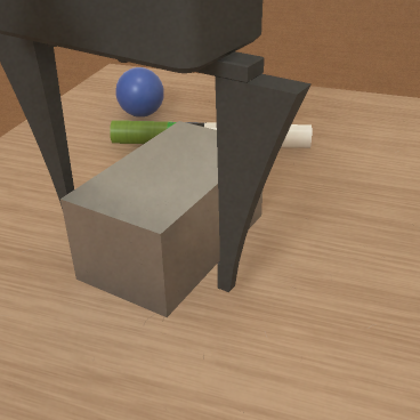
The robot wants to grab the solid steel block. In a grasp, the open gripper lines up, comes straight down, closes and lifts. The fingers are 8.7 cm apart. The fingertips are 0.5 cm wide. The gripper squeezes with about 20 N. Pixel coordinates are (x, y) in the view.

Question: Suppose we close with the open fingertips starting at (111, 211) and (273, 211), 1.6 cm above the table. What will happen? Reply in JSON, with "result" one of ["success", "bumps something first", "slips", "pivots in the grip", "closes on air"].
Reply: {"result": "pivots in the grip"}
